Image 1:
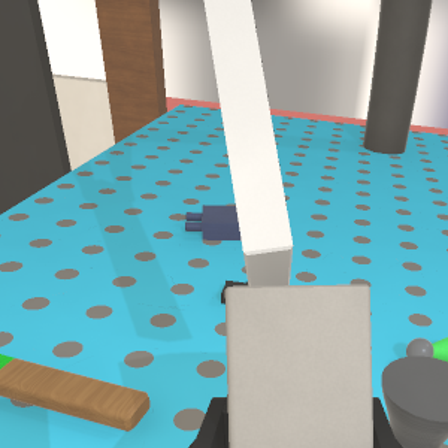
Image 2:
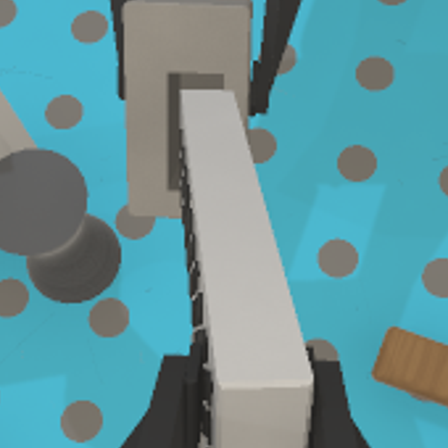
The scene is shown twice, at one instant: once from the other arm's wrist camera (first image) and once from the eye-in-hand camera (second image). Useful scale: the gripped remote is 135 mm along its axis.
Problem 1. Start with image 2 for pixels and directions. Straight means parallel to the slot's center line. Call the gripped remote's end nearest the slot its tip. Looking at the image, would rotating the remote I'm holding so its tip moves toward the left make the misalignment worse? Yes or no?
Yes
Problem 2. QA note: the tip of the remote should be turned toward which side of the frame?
Right
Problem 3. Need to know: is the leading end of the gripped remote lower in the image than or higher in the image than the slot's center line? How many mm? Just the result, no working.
1 mm lower
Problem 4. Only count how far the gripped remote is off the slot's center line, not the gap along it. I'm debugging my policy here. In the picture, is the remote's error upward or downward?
Downward
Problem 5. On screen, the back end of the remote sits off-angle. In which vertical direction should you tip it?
Up
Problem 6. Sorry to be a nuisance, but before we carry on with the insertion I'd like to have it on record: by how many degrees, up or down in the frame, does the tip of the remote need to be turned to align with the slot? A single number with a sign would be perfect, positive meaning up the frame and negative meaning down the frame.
-10°
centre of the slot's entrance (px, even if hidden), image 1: (282, 305)
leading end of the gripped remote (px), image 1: (269, 272)
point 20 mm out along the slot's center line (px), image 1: (280, 242)
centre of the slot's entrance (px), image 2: (195, 133)
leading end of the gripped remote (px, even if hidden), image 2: (206, 145)
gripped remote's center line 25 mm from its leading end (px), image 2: (212, 181)
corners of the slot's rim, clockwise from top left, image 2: (166, 71), (224, 74), (222, 192), (167, 190)
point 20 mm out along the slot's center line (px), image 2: (189, 148)
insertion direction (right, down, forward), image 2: [0.01, -0.40, 0.92]
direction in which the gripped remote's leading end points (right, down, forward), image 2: [-0.11, -0.54, 0.83]
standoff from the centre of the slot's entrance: 11 mm
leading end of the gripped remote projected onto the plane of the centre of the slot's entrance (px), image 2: (208, 138)
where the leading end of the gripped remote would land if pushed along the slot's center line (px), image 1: (270, 306)
